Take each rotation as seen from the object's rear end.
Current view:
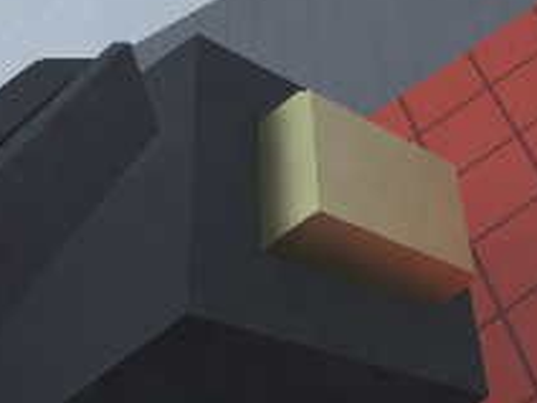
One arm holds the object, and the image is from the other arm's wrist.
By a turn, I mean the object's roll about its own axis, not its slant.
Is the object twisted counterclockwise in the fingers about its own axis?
no
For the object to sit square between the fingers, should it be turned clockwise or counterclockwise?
counterclockwise
